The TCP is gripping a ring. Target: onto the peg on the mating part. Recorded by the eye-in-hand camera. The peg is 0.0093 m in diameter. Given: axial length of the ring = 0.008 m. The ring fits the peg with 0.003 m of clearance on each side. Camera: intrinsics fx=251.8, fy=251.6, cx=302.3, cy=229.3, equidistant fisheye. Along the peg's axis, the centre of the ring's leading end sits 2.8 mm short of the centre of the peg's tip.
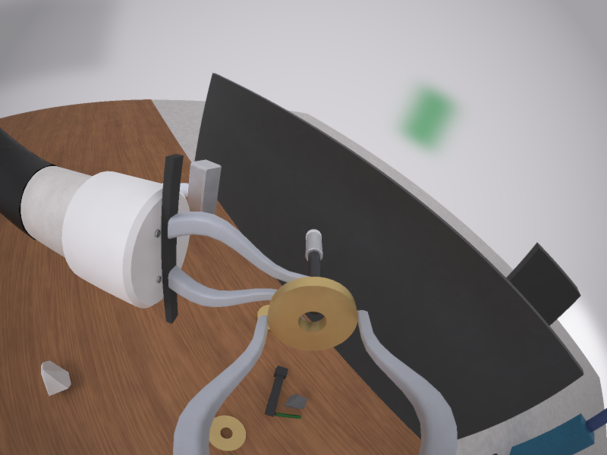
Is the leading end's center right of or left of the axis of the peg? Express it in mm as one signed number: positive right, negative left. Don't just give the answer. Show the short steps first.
Leading end at [312, 312], peg at [315, 308]
Gap along the axis ≈ 2.8 mm
Pushed straight on, it lands at [312, 308]
Its miss has a component of 2.8 px left
Scale that way ≈ 1.77 px/mm
Offset = 2.8 / 1.77 = 1.6 mm
Answer: -1.6
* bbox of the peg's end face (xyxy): [307, 302, 323, 314]
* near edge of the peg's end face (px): [315, 302]
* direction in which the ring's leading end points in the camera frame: [0.03, -0.38, 0.92]
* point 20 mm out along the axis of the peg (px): [315, 333]
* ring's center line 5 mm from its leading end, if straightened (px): [312, 318]
